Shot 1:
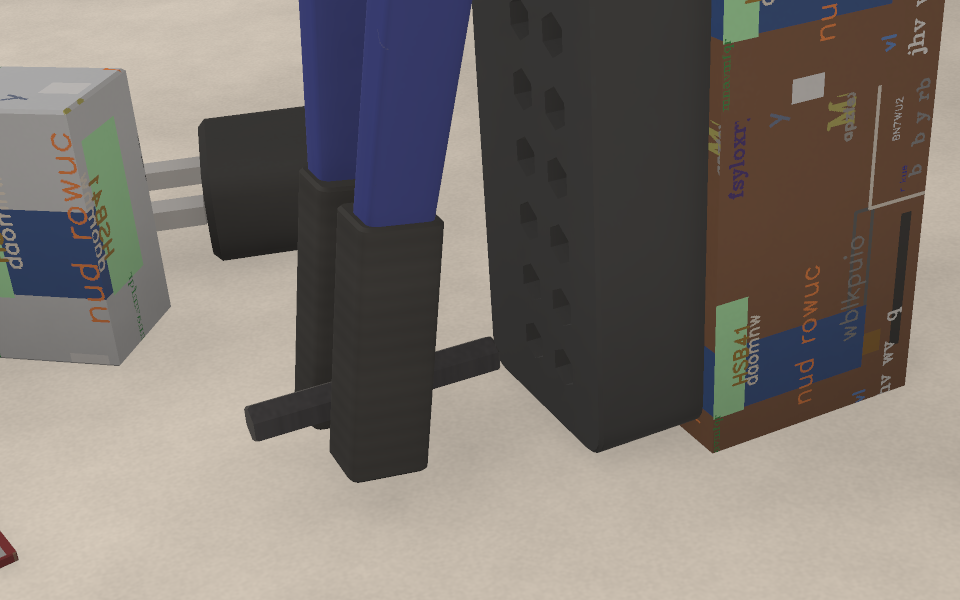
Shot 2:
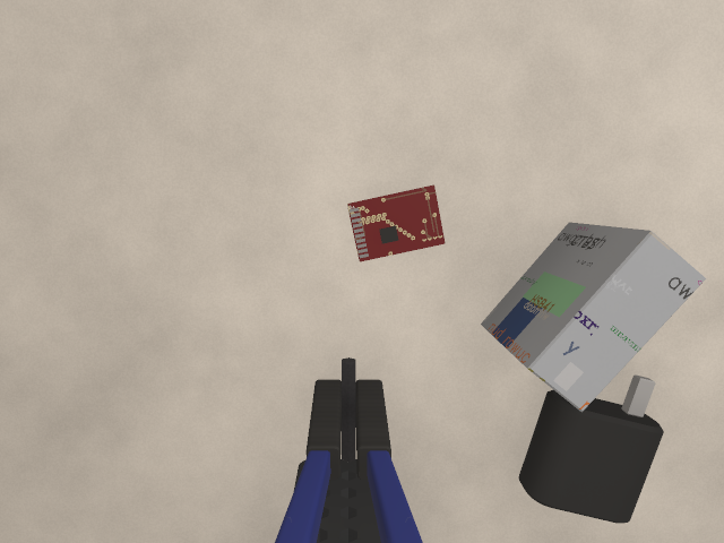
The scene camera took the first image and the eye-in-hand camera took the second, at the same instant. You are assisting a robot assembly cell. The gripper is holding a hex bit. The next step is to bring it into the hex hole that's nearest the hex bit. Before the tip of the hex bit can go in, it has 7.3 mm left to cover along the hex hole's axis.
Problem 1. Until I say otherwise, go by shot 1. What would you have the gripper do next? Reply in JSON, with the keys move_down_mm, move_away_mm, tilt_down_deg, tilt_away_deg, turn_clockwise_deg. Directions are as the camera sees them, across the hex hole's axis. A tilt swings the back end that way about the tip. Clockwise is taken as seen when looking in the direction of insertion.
{"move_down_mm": 0.0, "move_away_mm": 0.0, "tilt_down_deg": 0, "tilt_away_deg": 0, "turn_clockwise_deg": 0}
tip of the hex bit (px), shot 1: [493, 352]
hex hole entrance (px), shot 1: [534, 340]
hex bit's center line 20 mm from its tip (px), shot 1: [374, 387]
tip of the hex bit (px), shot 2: [348, 458]
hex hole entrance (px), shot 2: [348, 475]
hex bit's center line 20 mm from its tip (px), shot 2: [348, 409]
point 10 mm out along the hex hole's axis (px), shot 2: [348, 451]
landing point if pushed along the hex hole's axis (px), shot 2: [348, 475]
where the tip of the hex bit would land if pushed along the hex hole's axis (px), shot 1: [534, 340]
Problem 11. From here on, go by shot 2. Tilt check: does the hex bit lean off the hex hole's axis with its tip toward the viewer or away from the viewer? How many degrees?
0 degrees
